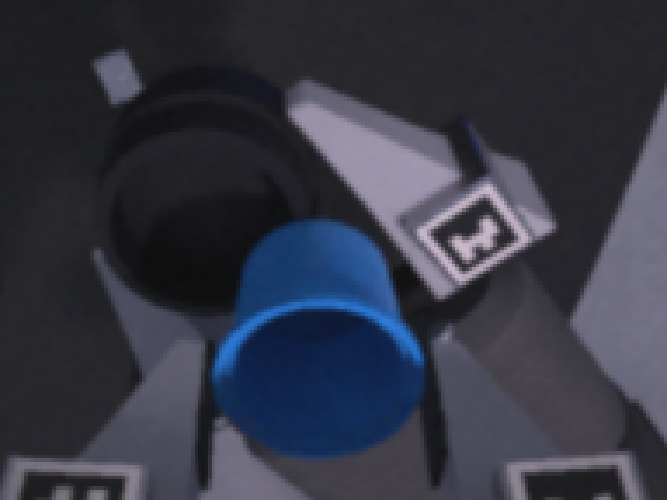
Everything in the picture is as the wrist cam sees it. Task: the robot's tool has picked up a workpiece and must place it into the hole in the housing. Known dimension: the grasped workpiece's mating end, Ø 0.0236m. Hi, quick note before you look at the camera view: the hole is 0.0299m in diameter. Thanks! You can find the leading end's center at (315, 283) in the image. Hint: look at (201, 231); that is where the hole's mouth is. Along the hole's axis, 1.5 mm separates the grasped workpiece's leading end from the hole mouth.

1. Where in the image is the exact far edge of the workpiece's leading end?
(309, 339)
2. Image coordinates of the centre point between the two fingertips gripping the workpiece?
(317, 358)
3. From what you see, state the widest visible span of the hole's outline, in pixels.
186 px
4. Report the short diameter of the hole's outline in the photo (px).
157 px
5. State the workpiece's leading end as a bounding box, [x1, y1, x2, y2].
[243, 220, 387, 339]
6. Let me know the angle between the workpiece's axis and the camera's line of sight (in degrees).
34°
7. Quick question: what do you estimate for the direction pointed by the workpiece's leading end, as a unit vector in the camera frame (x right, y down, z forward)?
[0.00, -0.49, 0.87]
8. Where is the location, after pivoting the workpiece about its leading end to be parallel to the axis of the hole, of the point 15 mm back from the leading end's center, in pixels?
(317, 341)
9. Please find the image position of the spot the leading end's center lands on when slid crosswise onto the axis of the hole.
(200, 236)
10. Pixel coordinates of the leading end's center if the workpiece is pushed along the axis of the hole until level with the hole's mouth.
(315, 277)
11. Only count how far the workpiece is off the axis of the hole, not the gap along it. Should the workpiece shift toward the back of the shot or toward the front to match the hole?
Toward the front
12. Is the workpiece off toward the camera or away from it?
away
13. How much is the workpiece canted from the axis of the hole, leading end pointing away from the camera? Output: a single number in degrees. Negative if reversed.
1
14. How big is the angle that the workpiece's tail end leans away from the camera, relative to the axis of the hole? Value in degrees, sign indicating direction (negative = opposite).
-1
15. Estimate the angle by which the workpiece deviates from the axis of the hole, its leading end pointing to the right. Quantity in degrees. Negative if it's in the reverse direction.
0
